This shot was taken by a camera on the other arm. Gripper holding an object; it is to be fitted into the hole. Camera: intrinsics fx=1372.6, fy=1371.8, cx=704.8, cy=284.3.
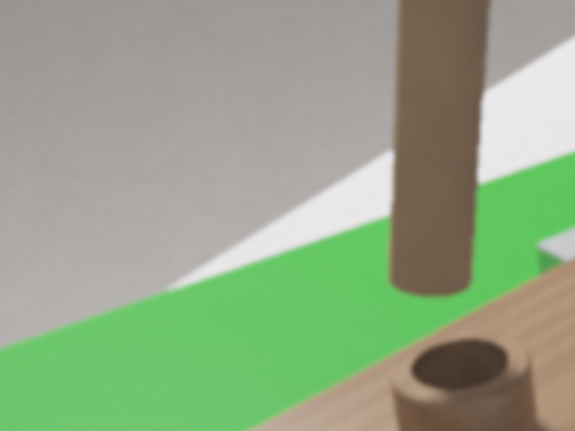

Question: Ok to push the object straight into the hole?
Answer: Not yet. Tilt the object's back end 10° to the left, pivoting on its tip. Move the object 2.2 mm to the right and 4.1 mm toward the viewer. Then guide it straight in.
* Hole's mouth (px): (460, 363)
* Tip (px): (430, 279)
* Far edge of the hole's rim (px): (456, 339)
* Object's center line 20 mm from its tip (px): (438, 124)
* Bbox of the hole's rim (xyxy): [410, 338, 509, 390]
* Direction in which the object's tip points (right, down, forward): [-0.13, 0.90, 0.42]
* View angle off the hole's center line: 59°
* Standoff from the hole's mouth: 10.0 mm
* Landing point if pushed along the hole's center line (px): (440, 349)
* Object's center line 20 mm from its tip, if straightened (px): (407, 126)
